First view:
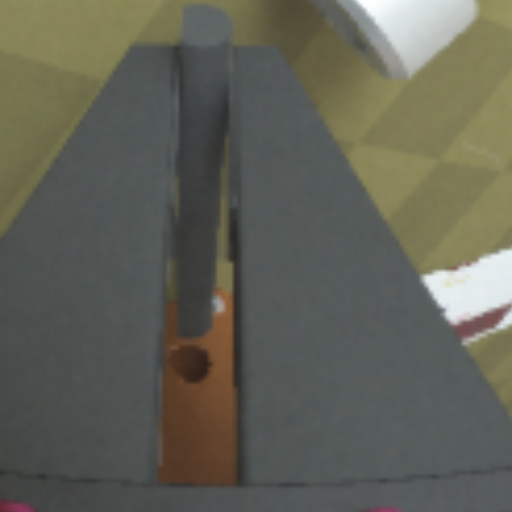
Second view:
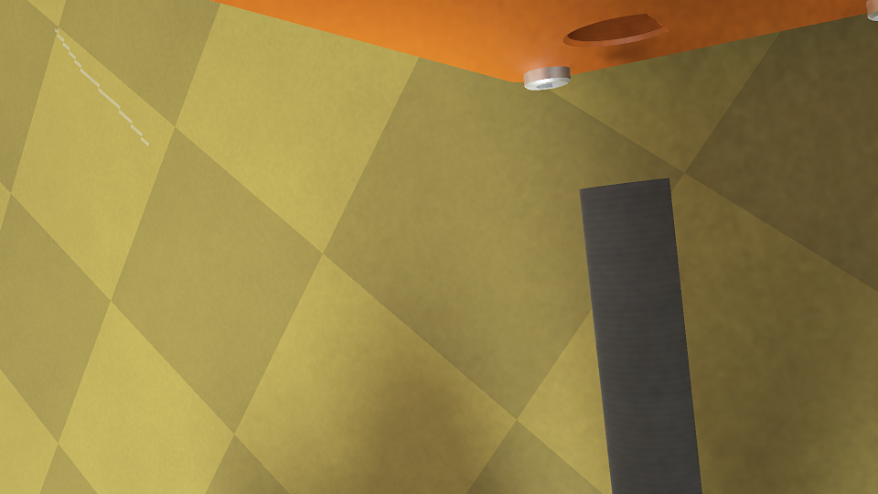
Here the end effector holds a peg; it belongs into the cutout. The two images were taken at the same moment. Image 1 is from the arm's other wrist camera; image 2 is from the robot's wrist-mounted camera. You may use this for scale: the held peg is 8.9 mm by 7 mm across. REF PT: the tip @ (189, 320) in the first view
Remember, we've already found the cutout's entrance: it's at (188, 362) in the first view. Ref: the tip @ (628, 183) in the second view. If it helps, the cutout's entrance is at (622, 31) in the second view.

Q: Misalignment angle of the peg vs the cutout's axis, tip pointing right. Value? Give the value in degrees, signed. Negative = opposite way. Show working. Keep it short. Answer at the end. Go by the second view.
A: Tip at (628, 183)
20 mm back along its center line: (651, 400)
If it were straight, that would be at (650, 400)
The difference has a component of 1.5 px right
At about 11.33 px/mm, that's 1.5 / 11.33 = 0.1 mm
Its rear end leans asin(0.1 / 20) = 0° that way
Answer: 0
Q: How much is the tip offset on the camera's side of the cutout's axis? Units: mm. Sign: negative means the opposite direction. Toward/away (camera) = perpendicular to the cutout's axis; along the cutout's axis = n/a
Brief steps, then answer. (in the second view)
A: The second view: tip at (628, 183), cutout at (622, 31)
The first view: tip at (189, 320), cutout at (188, 362)
Let g be the gap along the axis, d the offset away from the second view's camera, and s the offset to the right in the second view
s ≈ -0.7 mm
In the second view it looks 13.3 mm out along the axis: 0.98 g + 0.22 d = 13.3
In the first view it looks 8.6 mm out along the axis: 0.47 g + 0.84 d - 0.25 s = 8.6
Solving: g = 12.9 mm, d = 2.8 mm
Answer: -2.8
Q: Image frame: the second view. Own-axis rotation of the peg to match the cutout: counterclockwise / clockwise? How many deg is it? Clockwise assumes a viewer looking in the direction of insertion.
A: 30 degrees counterclockwise
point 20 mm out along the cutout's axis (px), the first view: (190, 314)
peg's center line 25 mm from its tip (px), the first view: (192, 250)
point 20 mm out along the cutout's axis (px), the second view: (644, 261)
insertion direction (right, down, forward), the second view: [-0.11, -0.99, -0.04]
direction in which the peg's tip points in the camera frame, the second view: [-0.12, -0.99, -0.03]
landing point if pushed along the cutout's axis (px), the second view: (614, 39)
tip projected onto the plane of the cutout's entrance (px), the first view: (188, 351)
